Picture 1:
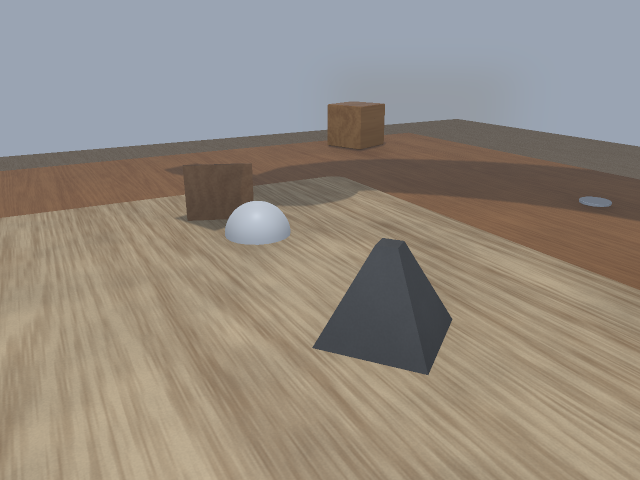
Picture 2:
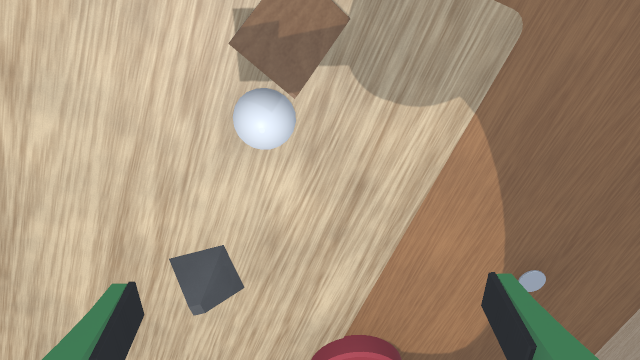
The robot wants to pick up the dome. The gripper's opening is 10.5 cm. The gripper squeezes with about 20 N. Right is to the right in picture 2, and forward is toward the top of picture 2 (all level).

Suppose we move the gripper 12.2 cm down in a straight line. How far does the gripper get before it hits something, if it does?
All the way
